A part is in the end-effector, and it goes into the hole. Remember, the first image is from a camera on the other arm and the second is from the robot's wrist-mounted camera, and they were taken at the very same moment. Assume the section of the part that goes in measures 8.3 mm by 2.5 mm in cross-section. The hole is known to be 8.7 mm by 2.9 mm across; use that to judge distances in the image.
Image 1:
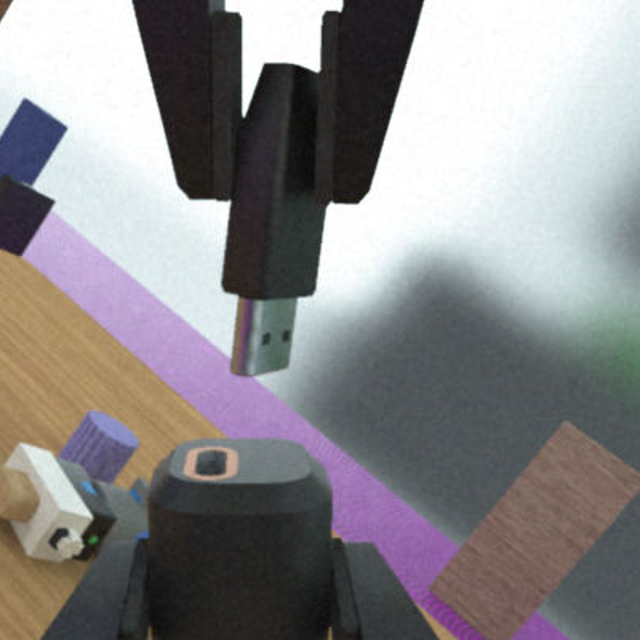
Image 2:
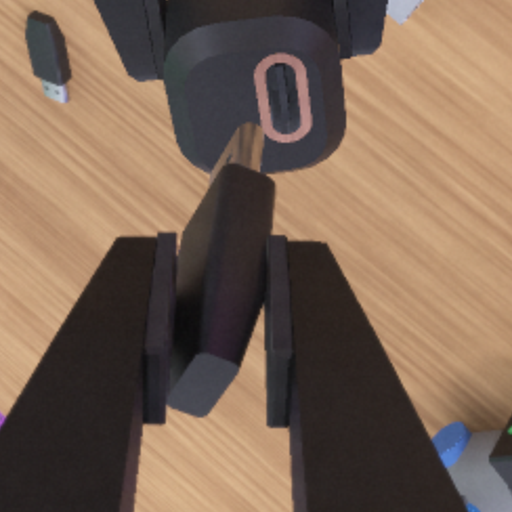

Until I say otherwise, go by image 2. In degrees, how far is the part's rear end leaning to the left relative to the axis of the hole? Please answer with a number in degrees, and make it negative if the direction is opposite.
6.6
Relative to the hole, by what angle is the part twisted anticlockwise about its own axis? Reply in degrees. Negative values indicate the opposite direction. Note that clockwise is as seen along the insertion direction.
-31.9
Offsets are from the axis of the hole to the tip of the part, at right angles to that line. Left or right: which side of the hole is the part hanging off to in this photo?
left
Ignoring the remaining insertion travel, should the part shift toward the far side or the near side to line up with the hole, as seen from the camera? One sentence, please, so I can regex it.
It should shift toward the far side.
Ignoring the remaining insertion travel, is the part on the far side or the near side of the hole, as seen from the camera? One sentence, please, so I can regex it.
It is on the near side.
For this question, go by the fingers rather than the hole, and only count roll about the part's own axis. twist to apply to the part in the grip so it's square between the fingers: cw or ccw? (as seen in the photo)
ccw
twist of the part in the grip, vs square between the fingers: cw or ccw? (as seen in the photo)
cw
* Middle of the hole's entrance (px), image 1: [211, 462]
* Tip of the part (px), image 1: [259, 370]
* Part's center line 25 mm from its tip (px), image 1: [295, 80]
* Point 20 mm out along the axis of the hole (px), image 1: [209, 249]
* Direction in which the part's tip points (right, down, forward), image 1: [-0.11, 0.96, 0.25]
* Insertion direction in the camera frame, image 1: [0.00, 0.97, 0.24]
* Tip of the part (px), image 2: [236, 154]
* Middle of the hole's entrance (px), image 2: [283, 99]
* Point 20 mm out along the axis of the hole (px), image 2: [296, 244]
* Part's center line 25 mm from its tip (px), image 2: [203, 376]
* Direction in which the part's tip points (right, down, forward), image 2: [0.09, -0.59, 0.80]
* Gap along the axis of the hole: 9.2 mm
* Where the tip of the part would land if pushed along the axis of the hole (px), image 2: [234, 93]
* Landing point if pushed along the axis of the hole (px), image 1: [259, 467]
